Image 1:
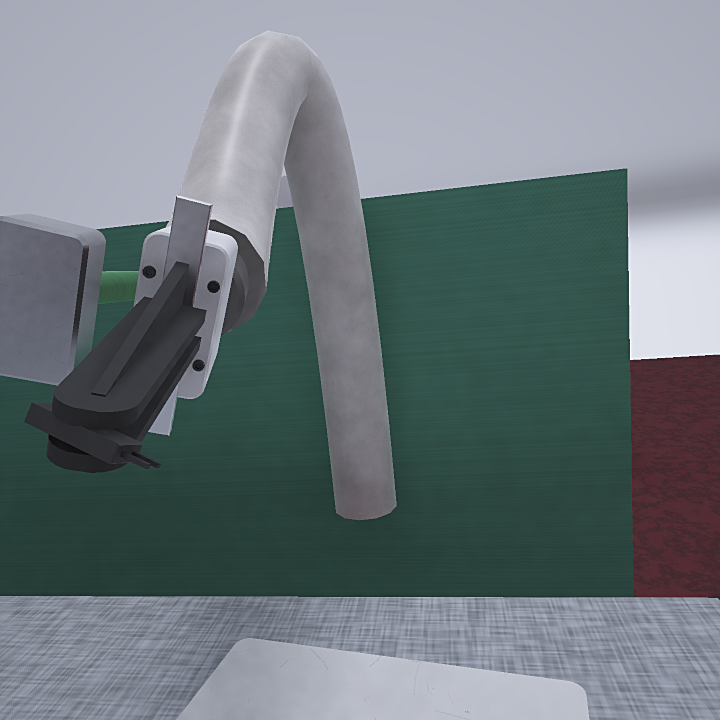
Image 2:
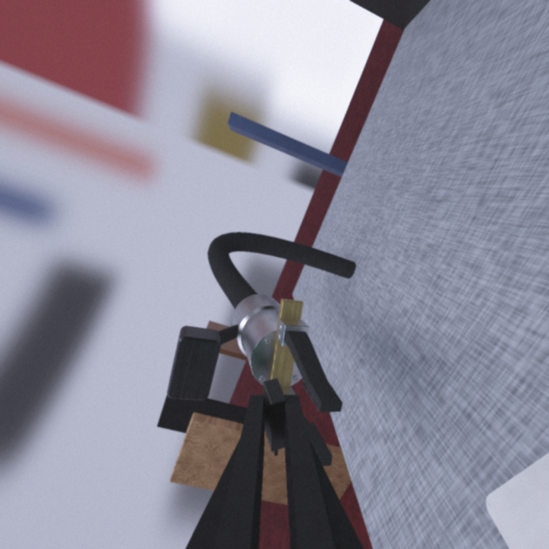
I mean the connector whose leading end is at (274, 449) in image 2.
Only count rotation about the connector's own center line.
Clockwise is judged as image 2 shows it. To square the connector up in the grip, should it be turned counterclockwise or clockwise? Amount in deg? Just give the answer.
Clockwise, 18 deg
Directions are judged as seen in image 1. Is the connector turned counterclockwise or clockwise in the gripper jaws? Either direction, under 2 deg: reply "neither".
Clockwise
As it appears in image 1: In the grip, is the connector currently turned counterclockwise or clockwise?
Clockwise
